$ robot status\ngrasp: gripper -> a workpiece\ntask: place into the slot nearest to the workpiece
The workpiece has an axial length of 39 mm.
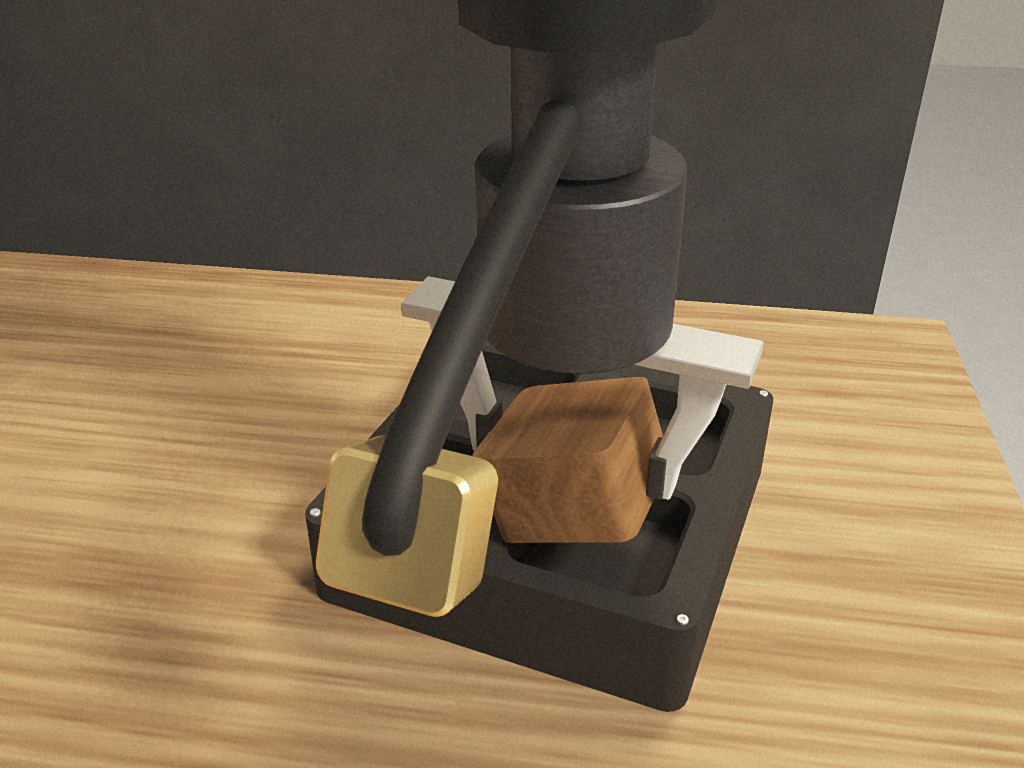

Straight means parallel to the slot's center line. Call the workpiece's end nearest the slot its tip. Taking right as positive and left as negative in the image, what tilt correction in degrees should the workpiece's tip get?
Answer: -18°
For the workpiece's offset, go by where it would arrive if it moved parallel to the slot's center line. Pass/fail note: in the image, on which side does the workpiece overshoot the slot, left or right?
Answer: Left
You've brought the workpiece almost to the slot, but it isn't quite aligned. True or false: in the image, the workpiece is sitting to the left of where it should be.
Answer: True
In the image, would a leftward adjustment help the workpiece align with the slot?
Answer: No
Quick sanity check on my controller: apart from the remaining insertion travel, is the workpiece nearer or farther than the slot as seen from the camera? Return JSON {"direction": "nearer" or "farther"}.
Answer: {"direction": "farther"}
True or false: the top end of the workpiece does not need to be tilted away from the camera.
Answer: True
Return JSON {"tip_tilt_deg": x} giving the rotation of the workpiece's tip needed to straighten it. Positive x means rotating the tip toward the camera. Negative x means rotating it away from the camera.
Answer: {"tip_tilt_deg": -7}
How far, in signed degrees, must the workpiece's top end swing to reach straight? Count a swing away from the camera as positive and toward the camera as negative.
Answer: -7°
